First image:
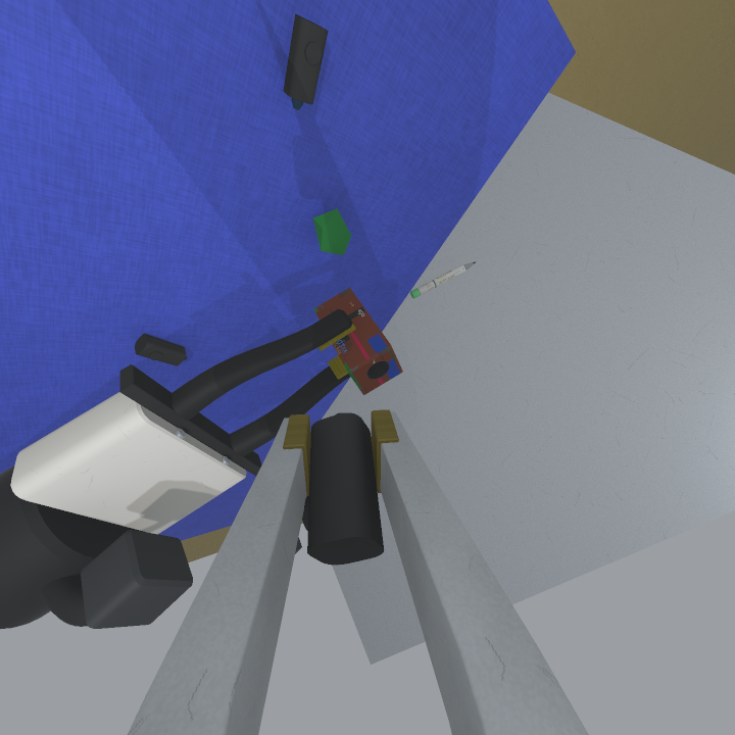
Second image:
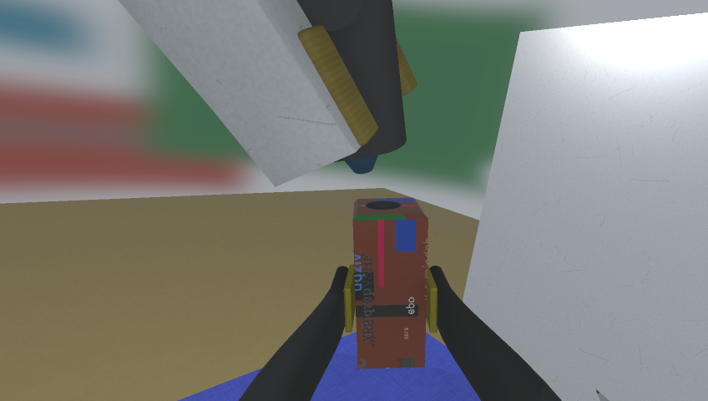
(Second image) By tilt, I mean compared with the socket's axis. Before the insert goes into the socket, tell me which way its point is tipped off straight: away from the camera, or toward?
Away
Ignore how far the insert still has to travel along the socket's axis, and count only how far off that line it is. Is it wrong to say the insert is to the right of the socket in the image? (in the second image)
Yes
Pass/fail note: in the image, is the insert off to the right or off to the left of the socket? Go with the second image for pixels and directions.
Off to the left
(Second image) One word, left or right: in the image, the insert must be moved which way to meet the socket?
right
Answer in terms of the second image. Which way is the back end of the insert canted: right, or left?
It's canted left.
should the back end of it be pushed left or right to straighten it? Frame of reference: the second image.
right
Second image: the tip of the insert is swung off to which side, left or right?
right
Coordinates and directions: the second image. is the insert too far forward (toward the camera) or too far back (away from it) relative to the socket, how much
too far forward, 25.1 mm
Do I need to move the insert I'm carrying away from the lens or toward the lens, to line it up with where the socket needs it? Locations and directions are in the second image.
I need to move it away from the lens.
